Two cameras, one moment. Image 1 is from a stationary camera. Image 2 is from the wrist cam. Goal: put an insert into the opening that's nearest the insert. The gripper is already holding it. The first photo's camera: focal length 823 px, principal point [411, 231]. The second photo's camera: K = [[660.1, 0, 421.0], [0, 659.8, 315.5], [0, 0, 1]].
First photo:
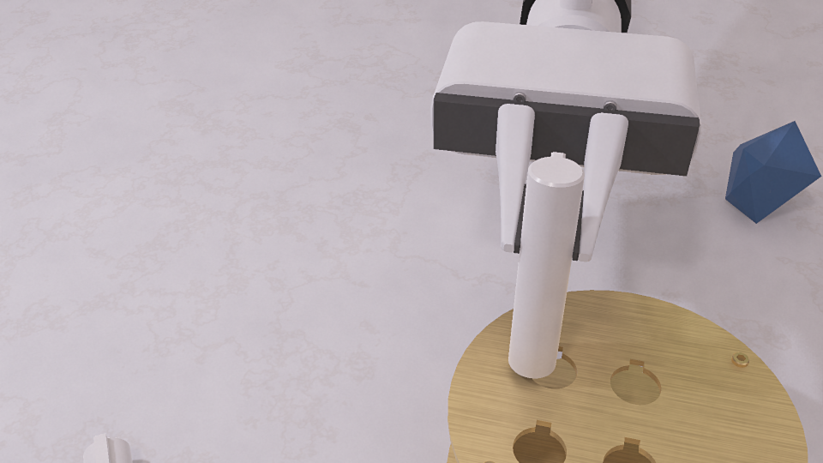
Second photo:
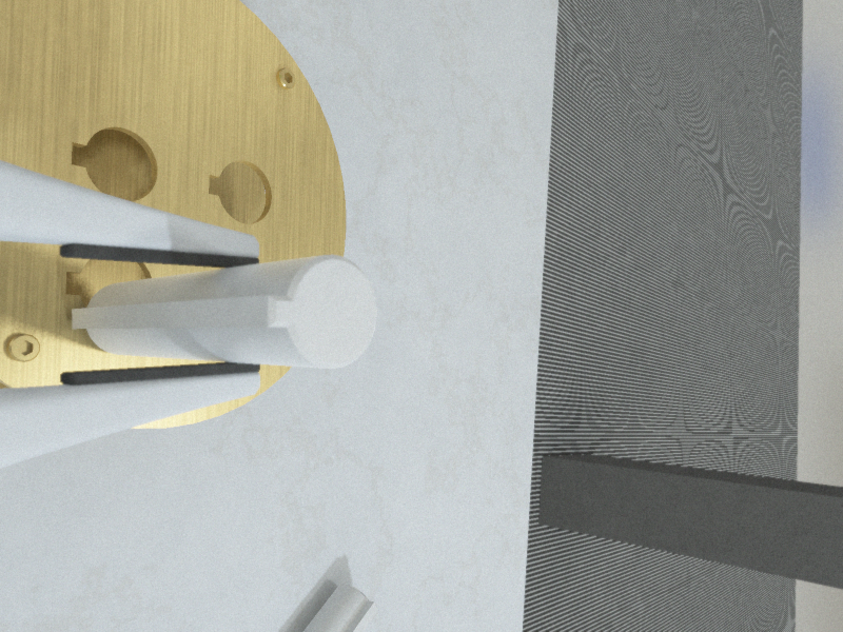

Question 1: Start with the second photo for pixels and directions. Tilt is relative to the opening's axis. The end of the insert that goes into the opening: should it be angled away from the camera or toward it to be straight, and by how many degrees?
Toward the camera, 5°
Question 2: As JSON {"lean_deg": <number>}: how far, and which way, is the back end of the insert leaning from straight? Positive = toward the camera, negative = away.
{"lean_deg": 5}
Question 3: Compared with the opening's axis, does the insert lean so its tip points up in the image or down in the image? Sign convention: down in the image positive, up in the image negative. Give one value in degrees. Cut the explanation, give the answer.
0
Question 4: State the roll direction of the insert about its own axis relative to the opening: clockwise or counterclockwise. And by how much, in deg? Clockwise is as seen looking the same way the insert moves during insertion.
3 deg counterclockwise
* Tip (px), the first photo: [531, 362]
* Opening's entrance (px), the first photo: [552, 369]
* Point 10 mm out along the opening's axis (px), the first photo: [555, 351]
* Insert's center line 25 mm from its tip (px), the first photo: [538, 311]
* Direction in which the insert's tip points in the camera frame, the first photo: [-0.01, 0.81, 0.59]
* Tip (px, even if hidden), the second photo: [122, 318]
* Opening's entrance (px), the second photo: [117, 287]
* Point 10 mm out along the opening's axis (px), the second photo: [137, 285]
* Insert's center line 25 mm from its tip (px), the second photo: [168, 317]
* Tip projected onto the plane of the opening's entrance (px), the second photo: [118, 318]
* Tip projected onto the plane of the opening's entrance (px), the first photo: [531, 366]
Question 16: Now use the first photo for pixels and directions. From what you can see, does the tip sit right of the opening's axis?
No
